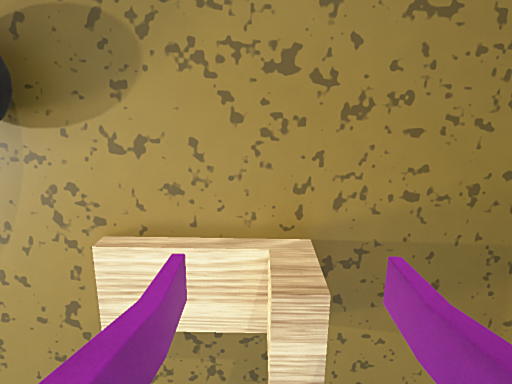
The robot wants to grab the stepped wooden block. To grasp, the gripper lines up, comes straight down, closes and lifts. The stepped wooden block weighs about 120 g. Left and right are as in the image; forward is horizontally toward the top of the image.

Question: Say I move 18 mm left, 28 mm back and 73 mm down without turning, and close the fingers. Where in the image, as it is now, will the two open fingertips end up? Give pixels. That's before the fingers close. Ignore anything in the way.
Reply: [182, 258] and [305, 260]

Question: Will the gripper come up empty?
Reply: Yes.
